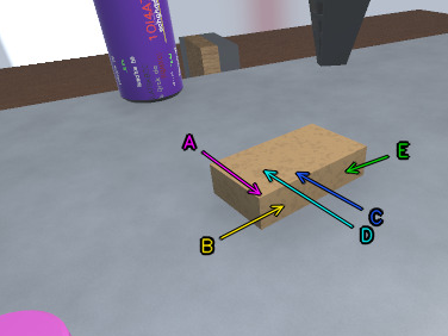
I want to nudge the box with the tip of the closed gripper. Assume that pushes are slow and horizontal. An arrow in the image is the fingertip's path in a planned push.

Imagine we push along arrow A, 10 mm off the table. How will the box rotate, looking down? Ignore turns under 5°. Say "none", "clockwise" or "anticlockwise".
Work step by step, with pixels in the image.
The push goes from [203, 152] to [259, 193].
In the image, it goes mostly right.
The center of mass is at [290, 169].
The push's line passes below the center of mass.
Pushing right, below the center of mass, turns it counterclockwise.
Answer: anticlockwise
